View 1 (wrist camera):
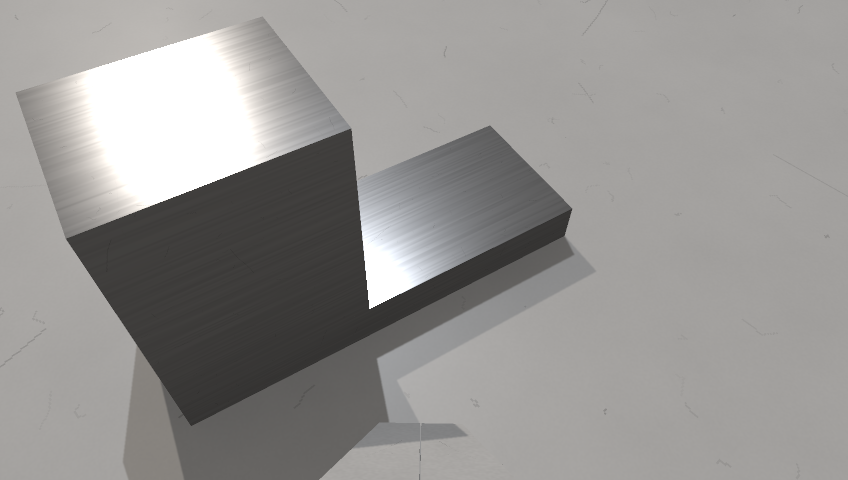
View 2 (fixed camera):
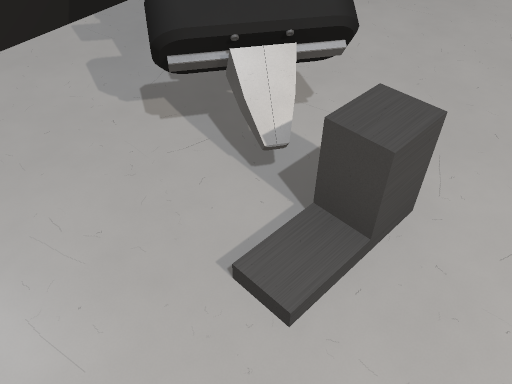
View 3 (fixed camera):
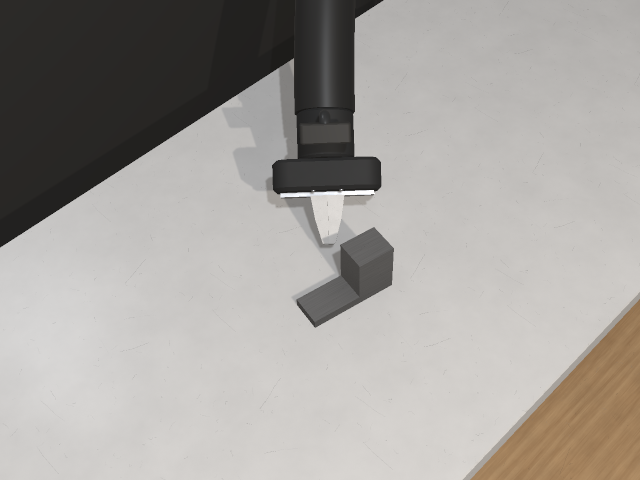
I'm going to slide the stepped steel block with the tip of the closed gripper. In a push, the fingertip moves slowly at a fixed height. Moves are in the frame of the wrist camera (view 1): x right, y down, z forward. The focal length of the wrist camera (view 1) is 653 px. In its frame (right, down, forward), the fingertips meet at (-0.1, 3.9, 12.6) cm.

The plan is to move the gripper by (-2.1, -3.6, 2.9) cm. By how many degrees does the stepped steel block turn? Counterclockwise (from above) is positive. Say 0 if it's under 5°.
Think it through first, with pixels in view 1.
The push goes from (420, 441) to (332, 250).
In view 1, it goes mostly up.
The center of mass is at (272, 231). Projected to the push's height, it's at (275, 243).
The push's line passes right of the center of mass.
Pushing up, right of the center of mass, turns it counterclockwise.
Answer: 12

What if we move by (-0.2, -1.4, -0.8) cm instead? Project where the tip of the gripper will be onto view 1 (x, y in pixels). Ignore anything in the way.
(407, 377)

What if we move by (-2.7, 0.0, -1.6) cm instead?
(257, 471)

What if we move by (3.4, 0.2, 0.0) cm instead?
(598, 454)
